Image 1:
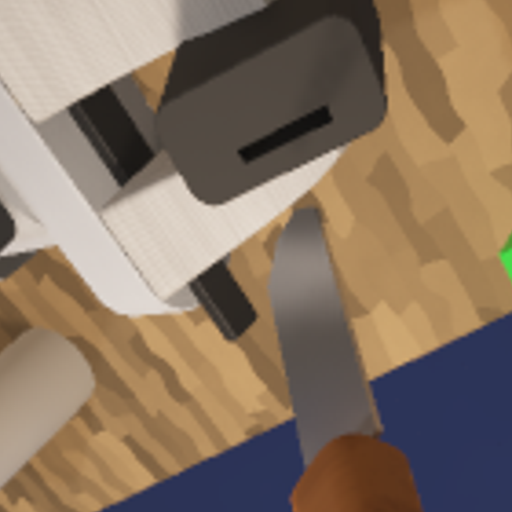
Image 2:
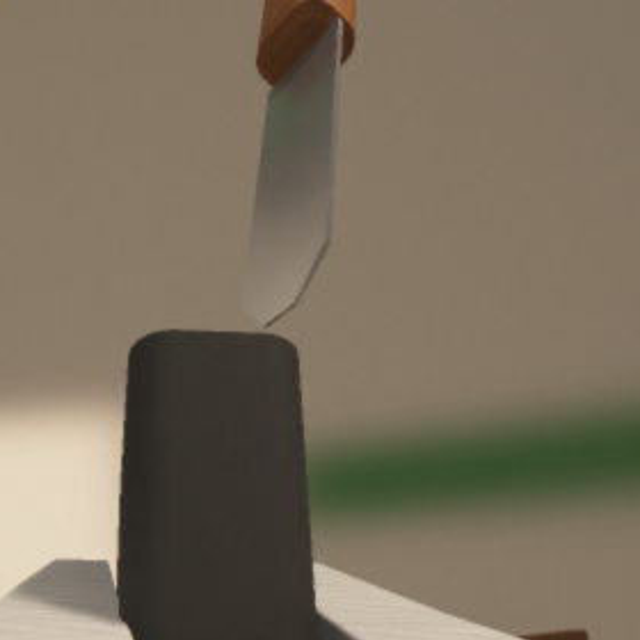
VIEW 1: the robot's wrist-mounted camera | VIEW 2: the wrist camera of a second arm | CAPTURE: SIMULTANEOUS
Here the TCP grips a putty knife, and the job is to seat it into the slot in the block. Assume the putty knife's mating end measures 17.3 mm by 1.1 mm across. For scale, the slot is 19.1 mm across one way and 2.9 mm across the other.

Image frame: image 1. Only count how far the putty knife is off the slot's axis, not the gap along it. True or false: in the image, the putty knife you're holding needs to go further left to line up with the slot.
True
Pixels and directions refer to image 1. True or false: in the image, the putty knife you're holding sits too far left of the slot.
False
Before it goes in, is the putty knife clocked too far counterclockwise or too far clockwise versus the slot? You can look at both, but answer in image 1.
counterclockwise
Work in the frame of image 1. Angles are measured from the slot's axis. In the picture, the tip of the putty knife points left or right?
left
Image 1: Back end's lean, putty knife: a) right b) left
a
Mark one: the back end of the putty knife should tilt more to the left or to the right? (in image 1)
left
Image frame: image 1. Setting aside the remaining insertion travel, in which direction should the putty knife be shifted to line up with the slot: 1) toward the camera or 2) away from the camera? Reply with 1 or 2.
1
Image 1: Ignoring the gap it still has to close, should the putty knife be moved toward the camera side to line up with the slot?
Yes
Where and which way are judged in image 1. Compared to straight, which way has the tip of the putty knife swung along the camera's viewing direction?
Toward the camera
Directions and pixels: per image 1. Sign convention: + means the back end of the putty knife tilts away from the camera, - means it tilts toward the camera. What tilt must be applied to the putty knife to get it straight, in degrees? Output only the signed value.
-3
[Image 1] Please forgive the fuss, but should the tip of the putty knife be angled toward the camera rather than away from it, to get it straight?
No
